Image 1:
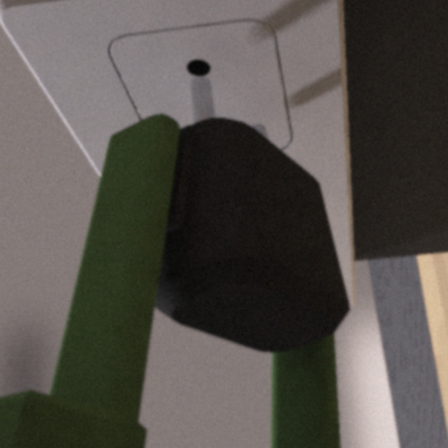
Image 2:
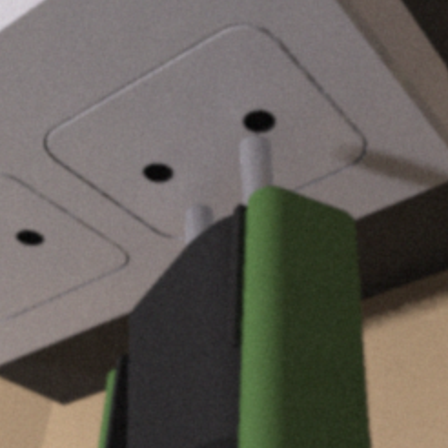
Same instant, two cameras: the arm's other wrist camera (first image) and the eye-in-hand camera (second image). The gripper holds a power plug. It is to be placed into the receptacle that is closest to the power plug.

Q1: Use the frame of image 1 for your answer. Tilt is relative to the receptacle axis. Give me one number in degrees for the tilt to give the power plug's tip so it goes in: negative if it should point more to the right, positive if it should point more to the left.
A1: -7°
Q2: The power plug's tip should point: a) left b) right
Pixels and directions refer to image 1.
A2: b
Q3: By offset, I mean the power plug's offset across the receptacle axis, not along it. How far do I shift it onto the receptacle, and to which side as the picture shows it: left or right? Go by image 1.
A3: 4 mm to the left
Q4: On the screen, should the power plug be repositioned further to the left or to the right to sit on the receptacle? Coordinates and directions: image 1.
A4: It should be repositioned further to the left.
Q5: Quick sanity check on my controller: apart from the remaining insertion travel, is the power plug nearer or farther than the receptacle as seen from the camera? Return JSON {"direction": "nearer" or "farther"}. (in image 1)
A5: {"direction": "nearer"}
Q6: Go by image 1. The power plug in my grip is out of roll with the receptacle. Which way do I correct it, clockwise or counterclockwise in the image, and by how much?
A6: Clockwise, by 27°.
